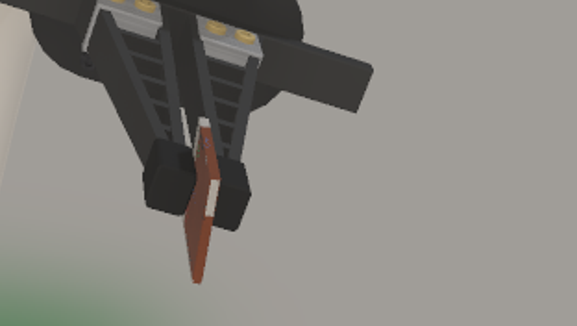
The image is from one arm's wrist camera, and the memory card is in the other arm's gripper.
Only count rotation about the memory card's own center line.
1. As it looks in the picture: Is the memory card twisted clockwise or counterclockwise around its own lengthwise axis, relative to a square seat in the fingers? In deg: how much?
10° counterclockwise
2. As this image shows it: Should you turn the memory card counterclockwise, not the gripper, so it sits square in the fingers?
no
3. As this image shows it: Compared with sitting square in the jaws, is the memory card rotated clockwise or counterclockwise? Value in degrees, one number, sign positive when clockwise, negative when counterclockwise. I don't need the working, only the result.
-10
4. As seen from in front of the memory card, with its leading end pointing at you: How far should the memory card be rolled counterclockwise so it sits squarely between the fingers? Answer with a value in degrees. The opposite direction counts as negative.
-10
